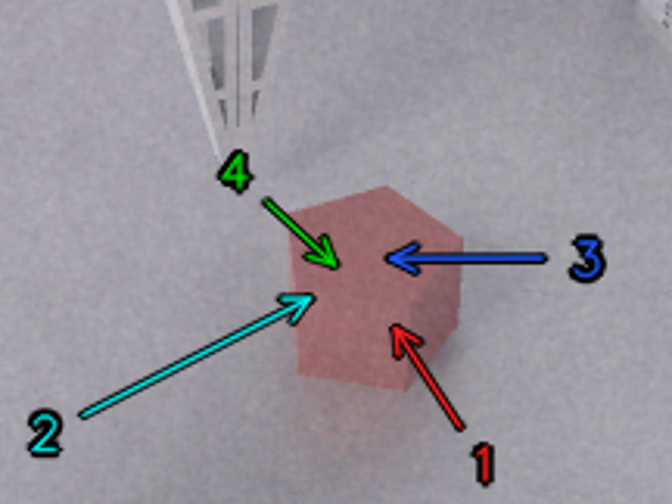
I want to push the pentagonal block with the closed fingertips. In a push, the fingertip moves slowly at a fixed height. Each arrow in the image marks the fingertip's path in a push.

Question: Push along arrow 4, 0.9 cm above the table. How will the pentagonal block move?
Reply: It slides along with almost no turn.
